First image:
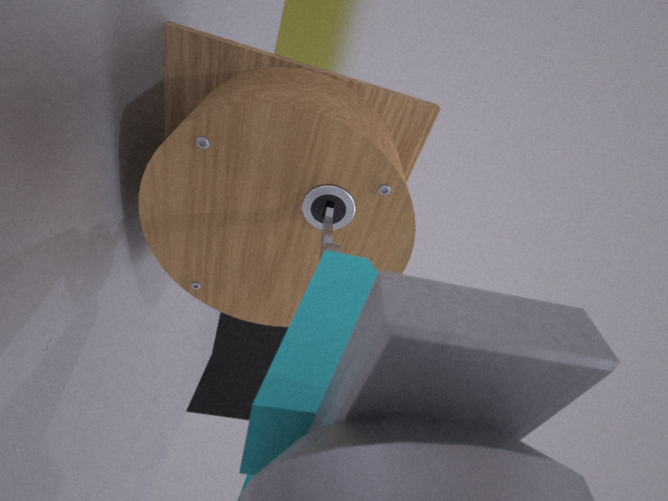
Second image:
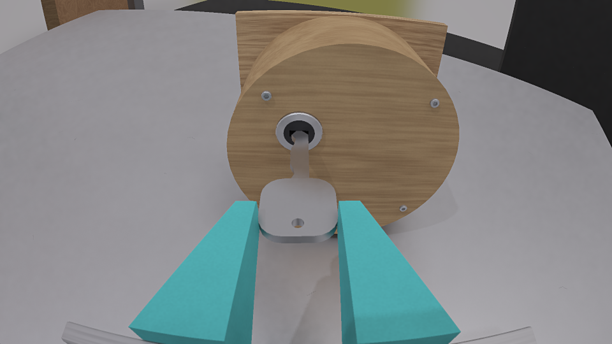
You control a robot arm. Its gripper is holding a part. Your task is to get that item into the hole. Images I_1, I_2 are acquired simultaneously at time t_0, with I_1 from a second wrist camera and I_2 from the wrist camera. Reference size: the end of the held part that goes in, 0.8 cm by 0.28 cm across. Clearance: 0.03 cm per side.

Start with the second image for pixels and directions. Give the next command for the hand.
Turn the part 2° clockwise, as seen from its rear end. Then slide it straight in.
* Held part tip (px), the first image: (328, 210)
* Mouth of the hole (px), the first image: (328, 209)
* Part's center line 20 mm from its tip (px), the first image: (326, 242)
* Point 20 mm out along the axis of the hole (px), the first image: (327, 241)
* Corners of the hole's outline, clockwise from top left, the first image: (327, 199), (335, 201), (329, 219), (321, 217)
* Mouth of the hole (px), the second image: (299, 133)
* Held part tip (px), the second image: (299, 133)
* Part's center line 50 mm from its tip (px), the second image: (298, 221)
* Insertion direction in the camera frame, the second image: [0.01, -0.64, 0.77]
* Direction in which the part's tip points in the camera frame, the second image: [0.00, -0.65, 0.76]
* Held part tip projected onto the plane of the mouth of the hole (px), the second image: (299, 133)
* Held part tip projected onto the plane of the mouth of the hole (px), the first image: (328, 210)
